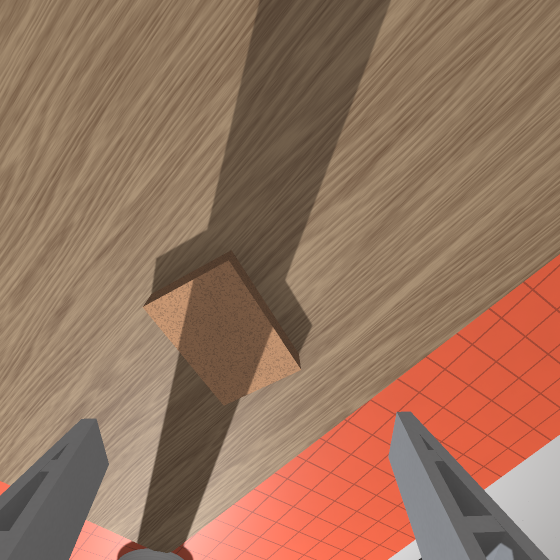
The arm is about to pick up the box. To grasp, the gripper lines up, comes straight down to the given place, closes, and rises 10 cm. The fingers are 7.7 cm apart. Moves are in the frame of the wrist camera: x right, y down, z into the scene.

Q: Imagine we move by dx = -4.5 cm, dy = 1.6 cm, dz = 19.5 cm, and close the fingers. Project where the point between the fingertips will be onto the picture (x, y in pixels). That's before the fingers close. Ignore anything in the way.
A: (215, 351)

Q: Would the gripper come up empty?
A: Yes

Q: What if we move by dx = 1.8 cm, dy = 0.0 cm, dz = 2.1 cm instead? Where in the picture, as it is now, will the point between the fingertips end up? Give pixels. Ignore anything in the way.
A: (308, 409)

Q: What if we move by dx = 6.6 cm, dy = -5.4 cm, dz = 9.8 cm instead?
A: (387, 258)

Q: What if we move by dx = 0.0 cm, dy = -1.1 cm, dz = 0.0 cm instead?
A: (249, 395)

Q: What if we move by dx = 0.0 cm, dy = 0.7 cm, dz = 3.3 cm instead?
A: (257, 416)

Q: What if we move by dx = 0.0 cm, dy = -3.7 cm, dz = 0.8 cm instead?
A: (252, 296)

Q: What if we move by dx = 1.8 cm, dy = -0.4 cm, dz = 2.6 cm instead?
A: (307, 393)

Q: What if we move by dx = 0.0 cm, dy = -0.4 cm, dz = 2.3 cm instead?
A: (255, 396)
